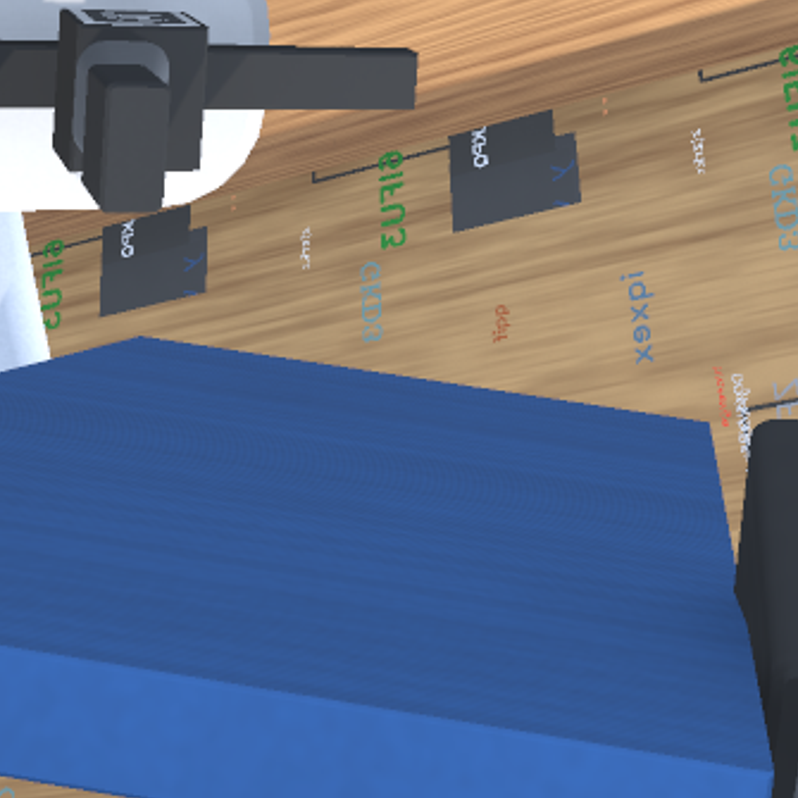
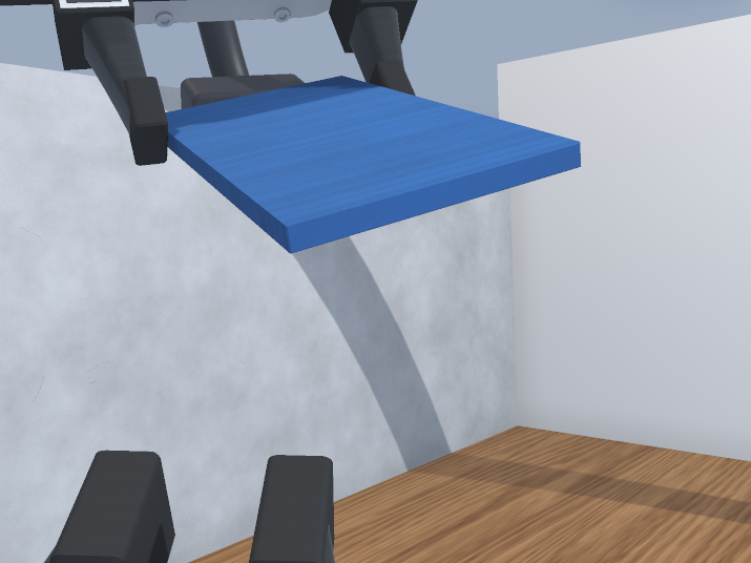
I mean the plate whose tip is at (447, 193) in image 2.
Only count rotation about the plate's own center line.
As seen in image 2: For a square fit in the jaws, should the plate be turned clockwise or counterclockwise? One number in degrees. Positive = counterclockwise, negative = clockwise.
-7
